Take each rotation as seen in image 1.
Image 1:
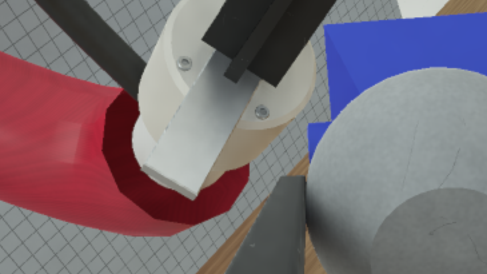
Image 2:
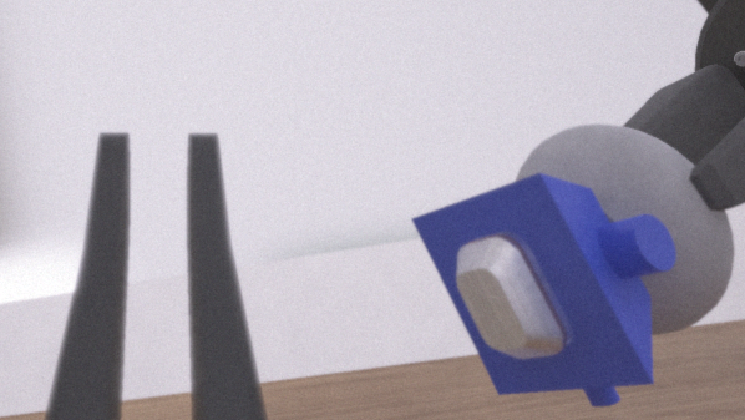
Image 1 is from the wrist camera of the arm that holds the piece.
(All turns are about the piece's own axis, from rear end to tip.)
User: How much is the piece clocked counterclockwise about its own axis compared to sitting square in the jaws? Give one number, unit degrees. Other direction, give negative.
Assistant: 4

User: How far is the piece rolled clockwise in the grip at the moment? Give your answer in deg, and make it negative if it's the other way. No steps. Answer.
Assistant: -4
